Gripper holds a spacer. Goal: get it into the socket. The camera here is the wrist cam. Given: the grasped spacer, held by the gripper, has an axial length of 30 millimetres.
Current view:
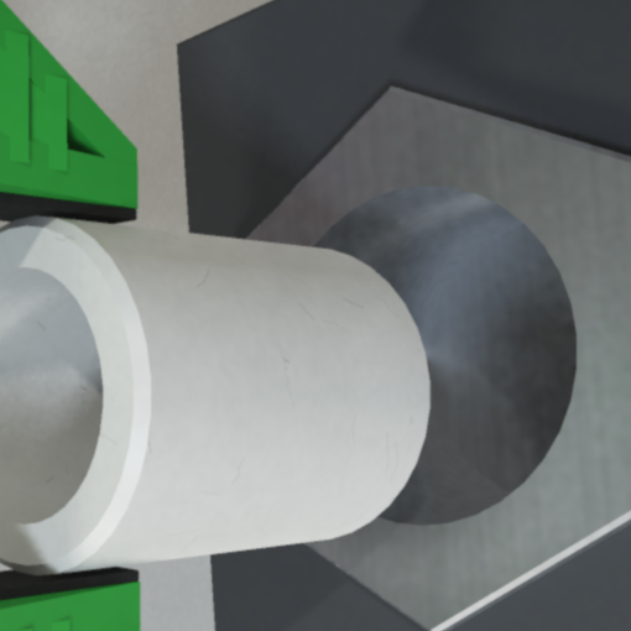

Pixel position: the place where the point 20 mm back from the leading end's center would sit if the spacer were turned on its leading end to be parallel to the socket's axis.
x=127, y=395
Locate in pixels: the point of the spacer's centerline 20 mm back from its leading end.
x=127, y=395
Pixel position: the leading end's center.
x=299, y=394
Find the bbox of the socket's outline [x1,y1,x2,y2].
[276, 186, 576, 523]
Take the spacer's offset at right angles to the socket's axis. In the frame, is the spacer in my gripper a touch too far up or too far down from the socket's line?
down
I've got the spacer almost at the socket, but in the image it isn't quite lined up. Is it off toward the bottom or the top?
bottom
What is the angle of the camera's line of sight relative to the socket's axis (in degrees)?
33.8 deg
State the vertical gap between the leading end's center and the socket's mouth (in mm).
6.5 mm
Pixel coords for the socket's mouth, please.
x=409, y=356
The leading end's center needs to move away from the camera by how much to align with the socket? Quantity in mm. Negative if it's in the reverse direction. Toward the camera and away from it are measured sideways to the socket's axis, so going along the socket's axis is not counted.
-6.3
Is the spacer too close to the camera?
No.
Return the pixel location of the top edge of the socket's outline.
x=411, y=187
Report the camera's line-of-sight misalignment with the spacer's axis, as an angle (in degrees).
38.7 deg
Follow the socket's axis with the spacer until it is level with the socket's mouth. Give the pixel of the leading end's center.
x=346, y=393
